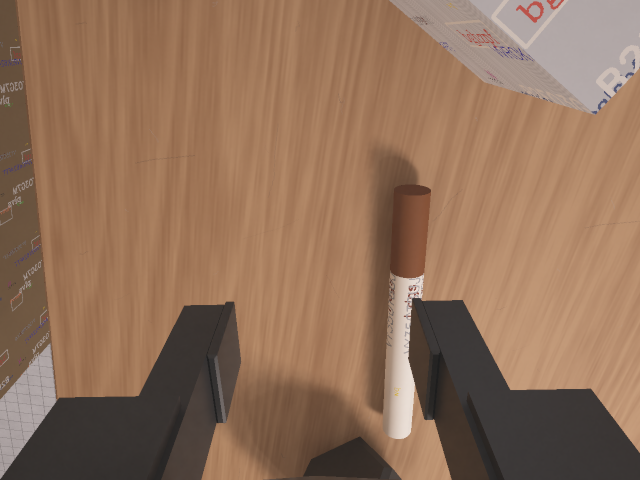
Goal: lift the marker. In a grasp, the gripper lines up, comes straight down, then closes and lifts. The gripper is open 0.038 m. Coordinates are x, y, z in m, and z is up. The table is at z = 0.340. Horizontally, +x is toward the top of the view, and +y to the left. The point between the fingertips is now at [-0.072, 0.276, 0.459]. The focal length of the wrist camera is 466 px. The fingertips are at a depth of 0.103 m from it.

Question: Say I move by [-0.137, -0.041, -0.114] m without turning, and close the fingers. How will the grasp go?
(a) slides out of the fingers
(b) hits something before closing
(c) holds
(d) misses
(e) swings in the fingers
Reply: c

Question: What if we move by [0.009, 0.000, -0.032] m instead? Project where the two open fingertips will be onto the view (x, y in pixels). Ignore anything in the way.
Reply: [254, 237] and [392, 234]

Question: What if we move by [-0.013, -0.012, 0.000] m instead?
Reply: [295, 379] and [458, 377]

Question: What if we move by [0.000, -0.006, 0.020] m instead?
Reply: [253, 394] and [460, 391]

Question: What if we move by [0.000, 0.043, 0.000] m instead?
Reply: [45, 331] and [215, 328]

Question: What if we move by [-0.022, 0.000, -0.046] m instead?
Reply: [265, 305] and [380, 302]

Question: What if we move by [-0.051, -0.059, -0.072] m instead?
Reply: [420, 332] and [514, 331]

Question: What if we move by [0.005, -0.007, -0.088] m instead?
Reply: [292, 189] and [390, 187]
